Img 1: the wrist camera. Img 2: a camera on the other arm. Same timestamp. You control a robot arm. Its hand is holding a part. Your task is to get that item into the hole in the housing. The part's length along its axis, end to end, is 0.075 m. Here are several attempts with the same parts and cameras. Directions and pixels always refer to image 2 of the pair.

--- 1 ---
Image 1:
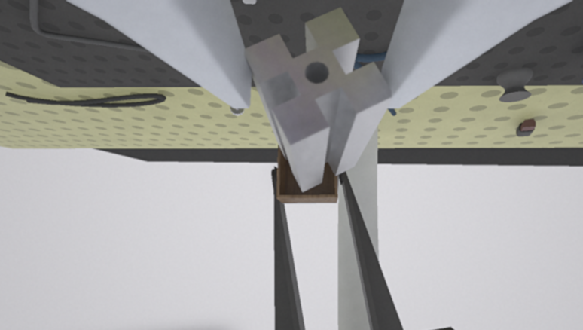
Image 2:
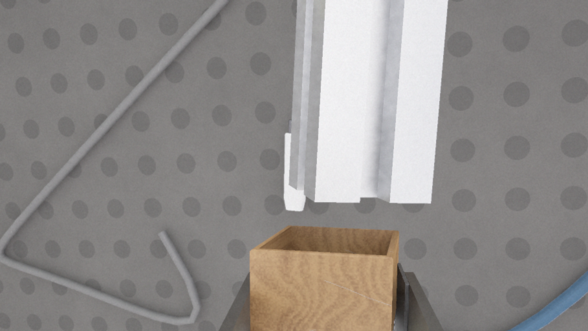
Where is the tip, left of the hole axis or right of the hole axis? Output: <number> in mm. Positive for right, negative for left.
5.7

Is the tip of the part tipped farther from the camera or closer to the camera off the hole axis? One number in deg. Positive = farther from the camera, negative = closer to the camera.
1

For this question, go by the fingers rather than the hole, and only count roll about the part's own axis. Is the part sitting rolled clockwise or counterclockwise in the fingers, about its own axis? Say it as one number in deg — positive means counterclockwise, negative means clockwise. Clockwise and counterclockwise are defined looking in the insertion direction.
27

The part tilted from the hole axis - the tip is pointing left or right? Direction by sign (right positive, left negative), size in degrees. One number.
-3

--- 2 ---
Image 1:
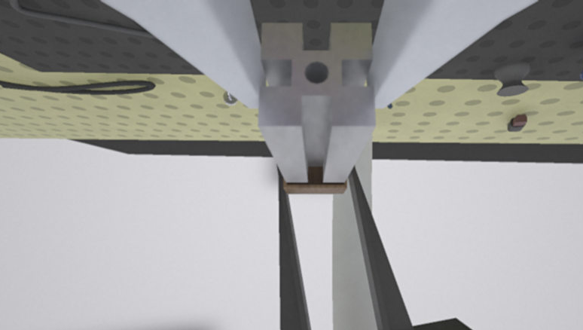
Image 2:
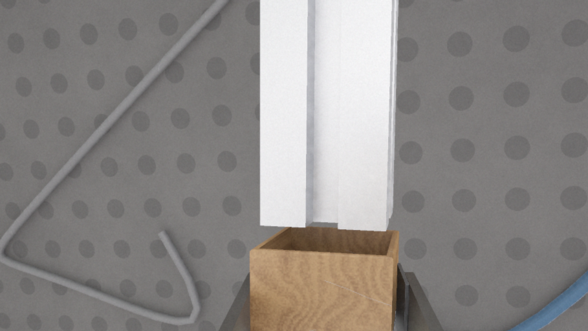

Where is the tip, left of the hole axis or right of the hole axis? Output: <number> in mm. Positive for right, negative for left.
0.0

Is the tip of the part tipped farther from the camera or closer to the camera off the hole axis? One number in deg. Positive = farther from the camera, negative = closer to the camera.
0

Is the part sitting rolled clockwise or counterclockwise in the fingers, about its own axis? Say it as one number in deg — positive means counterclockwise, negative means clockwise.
0

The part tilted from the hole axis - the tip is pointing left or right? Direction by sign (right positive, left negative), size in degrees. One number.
0
